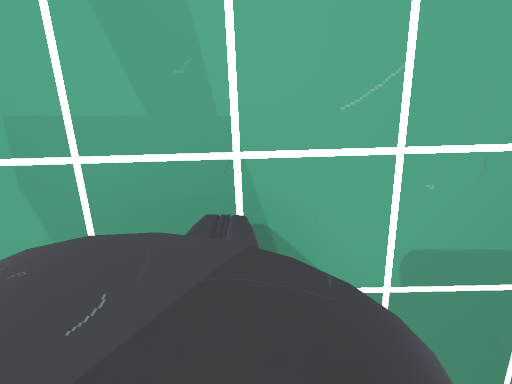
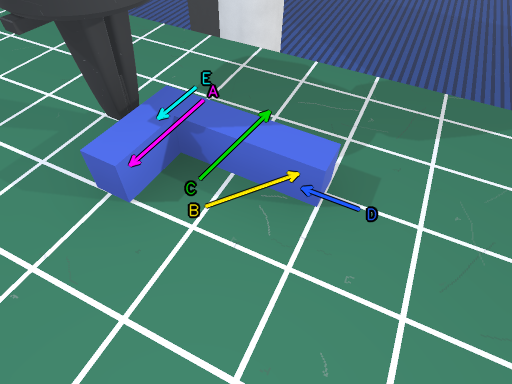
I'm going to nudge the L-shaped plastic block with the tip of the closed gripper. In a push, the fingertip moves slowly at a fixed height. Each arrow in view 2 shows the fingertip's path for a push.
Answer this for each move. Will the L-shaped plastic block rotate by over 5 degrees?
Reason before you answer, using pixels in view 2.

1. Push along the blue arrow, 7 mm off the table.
Center of mass: (208, 144)
Path: (358, 209) to (302, 188)
Looking along the push, its line passes 1 mm right of the center of mass.
That leaves almost no lever to turn it.
Answer: No.
